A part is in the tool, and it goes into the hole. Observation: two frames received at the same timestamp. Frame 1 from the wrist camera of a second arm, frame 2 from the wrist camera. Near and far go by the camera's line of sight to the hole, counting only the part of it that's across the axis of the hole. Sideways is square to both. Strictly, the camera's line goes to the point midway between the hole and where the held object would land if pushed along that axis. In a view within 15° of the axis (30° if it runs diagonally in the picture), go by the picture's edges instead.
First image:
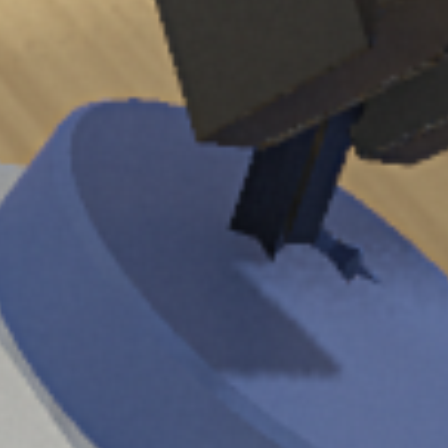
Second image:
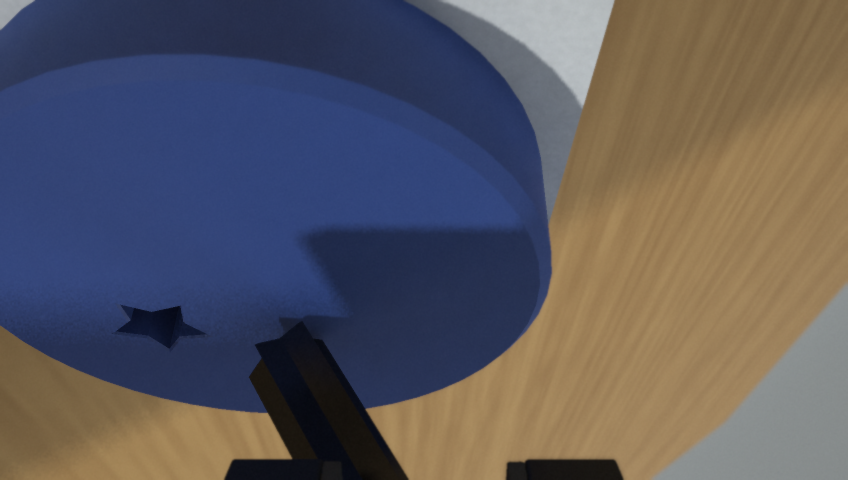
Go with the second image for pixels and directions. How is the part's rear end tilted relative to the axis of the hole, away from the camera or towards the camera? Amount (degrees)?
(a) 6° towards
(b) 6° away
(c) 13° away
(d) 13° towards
d

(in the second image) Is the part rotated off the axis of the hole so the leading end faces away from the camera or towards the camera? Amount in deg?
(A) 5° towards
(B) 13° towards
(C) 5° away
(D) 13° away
D

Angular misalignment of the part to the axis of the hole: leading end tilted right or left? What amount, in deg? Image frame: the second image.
30° left

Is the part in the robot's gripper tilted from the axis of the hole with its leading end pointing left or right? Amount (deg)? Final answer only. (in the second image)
30° left
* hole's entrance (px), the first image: [341, 254]
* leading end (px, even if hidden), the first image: [271, 227]
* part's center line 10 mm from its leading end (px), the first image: [291, 168]
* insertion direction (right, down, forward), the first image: [-0.52, 0.75, 0.40]
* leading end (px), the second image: [282, 348]
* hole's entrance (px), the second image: [158, 327]
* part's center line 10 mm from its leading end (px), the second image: [322, 417]
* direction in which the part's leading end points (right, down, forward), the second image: [-0.52, -0.66, 0.54]
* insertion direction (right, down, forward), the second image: [0.00, -0.81, 0.59]
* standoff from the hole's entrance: 2.2 mm
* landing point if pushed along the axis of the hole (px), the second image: [284, 331]
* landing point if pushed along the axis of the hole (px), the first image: [259, 242]
